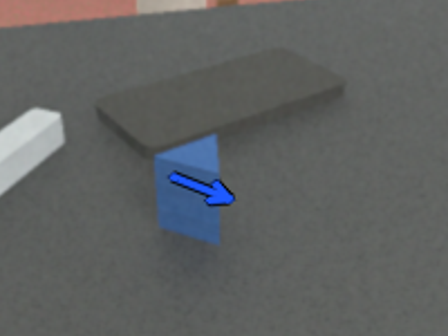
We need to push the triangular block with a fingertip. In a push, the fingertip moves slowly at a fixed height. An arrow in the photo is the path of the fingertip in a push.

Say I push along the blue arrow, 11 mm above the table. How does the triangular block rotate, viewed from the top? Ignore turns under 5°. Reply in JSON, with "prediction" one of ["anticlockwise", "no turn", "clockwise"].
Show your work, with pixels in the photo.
The push goes from (173, 176) to (229, 198).
In the photo, it goes mostly right.
The center of mass is at (197, 190). Projected to the push's height, it's at (197, 206).
The push's line passes above the center of mass.
Pushing right, above the center of mass, turns it clockwise.
Answer: {"prediction": "clockwise"}
